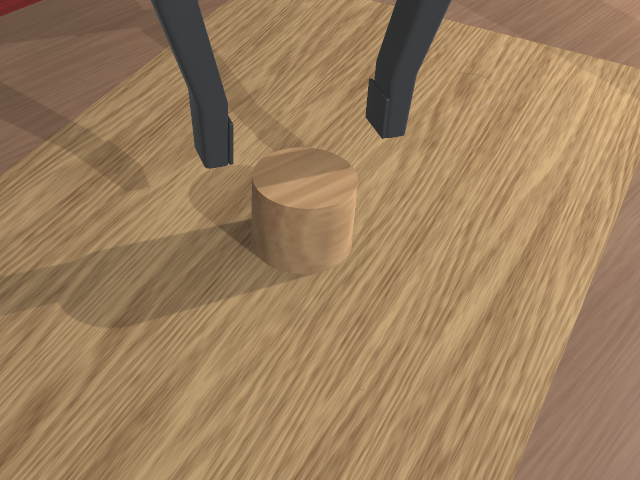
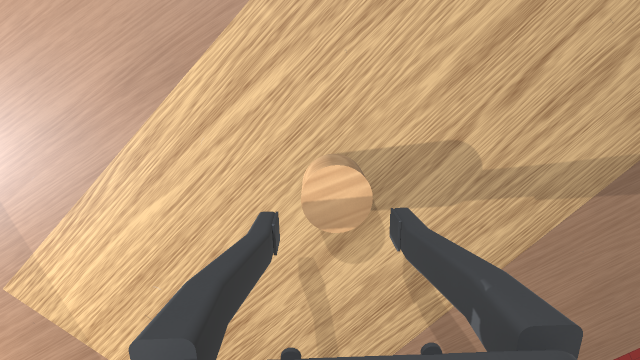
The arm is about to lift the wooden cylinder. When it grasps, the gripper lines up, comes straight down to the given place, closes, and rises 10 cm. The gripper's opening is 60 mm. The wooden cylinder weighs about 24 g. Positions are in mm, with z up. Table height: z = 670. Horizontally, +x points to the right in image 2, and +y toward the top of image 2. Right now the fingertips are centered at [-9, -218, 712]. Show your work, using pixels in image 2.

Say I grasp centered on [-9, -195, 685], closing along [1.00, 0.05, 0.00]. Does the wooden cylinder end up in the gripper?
Open fingertips: [283, 173] and [382, 167]
Their height above the table: 15 mm
Way in: clear.
The fingers overlap it by 17 mm from their tips.
Width at the pads: 38 mm
Once gripped, the pads press on it about 15° from head-on.
Weight: about 24 g
Center of mass: [335, 191], 13 mm horizontally from the middle of where it's gripped
The pads can hold that.
Answer: Yes
